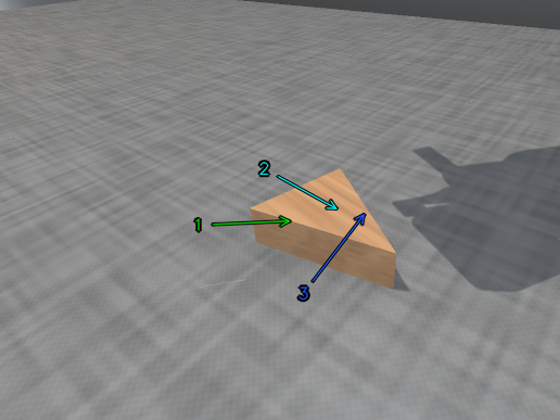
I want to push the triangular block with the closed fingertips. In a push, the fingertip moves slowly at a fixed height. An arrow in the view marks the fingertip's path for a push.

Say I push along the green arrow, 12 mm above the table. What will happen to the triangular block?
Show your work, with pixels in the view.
The push goes from [212, 224] to [289, 221].
In the view, it goes mostly right.
The center of mass is at [326, 223]. Projected to the push's height, it's at [326, 217].
The push's line passes through the center of mass.
Pushing right, through the center of mass, slides it with almost no turn.
Answer: It slides along with almost no turn.
